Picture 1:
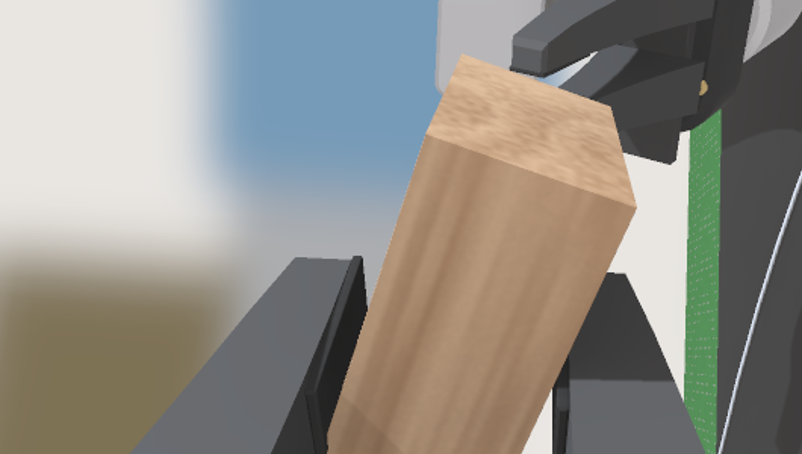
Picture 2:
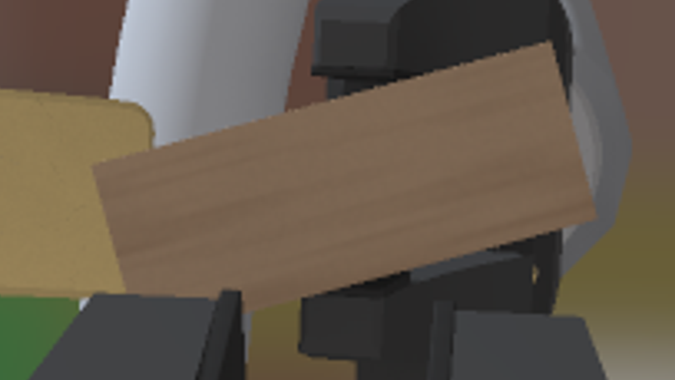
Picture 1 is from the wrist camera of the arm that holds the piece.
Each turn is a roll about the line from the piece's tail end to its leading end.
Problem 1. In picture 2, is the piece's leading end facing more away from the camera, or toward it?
toward

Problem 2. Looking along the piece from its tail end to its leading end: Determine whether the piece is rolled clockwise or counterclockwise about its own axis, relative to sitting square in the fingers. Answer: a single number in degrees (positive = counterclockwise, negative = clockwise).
-18

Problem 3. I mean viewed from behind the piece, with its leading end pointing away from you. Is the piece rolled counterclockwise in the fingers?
no

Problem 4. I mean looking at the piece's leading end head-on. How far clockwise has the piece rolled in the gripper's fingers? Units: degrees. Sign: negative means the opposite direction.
-18
